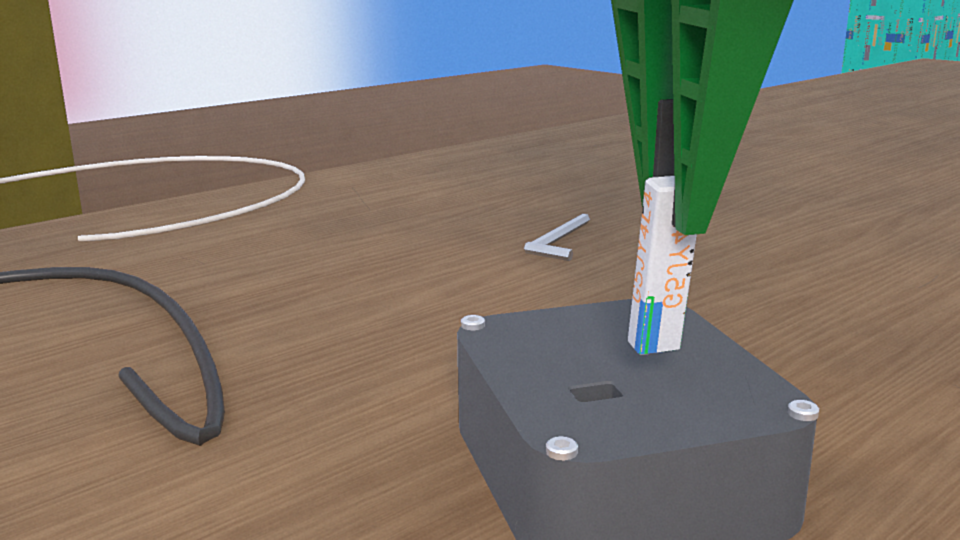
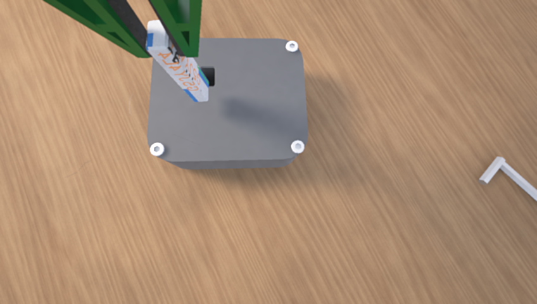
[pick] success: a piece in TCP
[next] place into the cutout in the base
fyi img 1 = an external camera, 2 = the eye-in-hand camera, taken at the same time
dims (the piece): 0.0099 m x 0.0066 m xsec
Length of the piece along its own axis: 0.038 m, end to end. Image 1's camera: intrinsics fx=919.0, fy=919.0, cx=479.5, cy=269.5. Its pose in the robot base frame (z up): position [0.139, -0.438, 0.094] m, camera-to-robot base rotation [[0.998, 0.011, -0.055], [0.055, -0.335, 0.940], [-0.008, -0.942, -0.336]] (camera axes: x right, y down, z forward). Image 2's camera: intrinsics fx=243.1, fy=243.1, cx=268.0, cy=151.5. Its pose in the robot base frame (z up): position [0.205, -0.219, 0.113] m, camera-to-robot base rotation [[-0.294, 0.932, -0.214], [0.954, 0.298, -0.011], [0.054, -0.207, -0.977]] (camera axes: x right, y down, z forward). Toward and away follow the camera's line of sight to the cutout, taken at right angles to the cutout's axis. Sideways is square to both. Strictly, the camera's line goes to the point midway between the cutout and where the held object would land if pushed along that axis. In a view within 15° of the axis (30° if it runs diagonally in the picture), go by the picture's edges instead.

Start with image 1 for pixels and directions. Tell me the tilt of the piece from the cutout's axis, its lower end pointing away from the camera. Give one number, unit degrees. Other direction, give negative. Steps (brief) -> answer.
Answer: If it were straight, the piece would be seen about 66° from end-on
It's seen about 59° from end-on
Its back end leans 66 - 59 = 7° towards the camera, so its lower end points away from the camera
Answer: 7
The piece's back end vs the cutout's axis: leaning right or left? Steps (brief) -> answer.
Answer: Lower end at (653, 346)
30 mm back along its center line: (670, 217)
If it were straight, that would be at (661, 211)
The difference has a component of 8.1 px right
At about 5.07 px/mm, that's 8.1 / 5.07 = 1.6 mm
Its back end leans asin(1.6 / 30) = 3° that way, so its lower end points left
Answer: right
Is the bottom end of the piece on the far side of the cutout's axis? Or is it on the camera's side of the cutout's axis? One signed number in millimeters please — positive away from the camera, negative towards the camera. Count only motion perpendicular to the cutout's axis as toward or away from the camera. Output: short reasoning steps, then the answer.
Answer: Image 1: lower end at (653, 346), cutout at (596, 391)
Image 2: lower end at (201, 91), cutout at (207, 76)
Let g be the gap along the axis, d the offset away from image 1's camera, and s the offset to the right in image 1
s ≈ 11.5 mm
In image 1 it looks 10.2 mm out along the axis: 0.89 g + 0.45 d - 0.01 s = 10.2
In image 2 it looks -5.2 mm out along the axis: 0.51 g - 0.61 d - 0.61 s = -5.2
Solving: g = 9.2 mm, d = 4.7 mm
Answer: 4.7
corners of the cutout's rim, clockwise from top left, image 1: (568, 387), (612, 381), (625, 395), (580, 401)
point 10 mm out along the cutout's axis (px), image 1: (598, 348)
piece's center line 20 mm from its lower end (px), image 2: (182, 66)
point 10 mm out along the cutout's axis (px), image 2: (203, 65)
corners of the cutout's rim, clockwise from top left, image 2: (200, 67), (214, 67), (214, 86), (200, 86)
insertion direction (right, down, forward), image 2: [-0.05, 0.21, 0.98]
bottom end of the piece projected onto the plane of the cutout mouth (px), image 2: (205, 100)
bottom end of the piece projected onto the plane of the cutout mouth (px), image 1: (651, 385)
